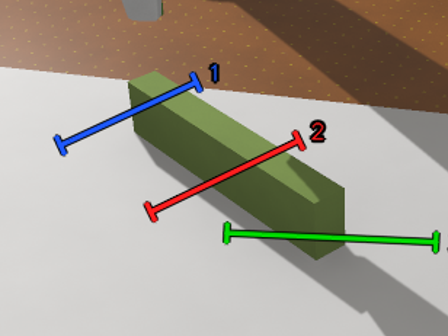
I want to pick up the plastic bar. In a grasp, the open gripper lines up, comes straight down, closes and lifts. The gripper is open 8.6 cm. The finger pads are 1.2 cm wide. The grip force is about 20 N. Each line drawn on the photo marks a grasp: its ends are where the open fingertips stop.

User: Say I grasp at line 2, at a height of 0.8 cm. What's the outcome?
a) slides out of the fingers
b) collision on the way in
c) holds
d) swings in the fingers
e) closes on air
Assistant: c
